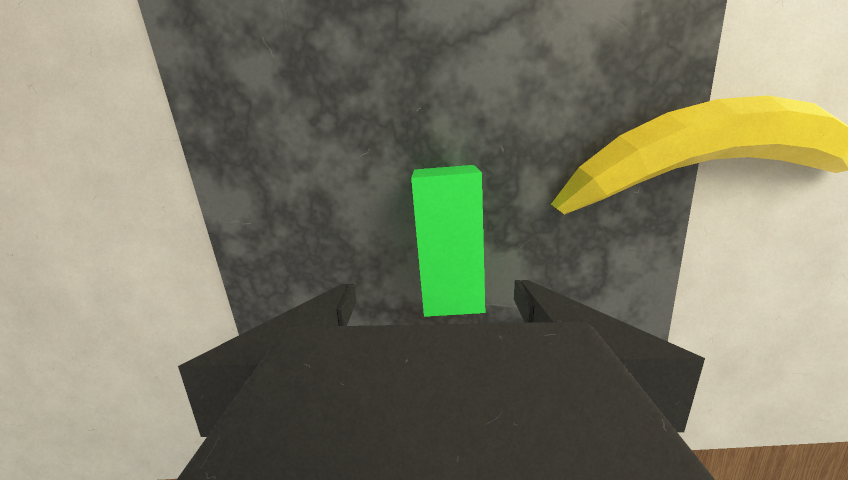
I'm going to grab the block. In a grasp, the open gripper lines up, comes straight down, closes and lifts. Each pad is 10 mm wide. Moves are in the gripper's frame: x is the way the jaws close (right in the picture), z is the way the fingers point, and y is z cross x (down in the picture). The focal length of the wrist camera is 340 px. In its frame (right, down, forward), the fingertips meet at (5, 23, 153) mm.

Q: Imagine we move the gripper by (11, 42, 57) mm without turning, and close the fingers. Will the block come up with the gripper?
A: No.
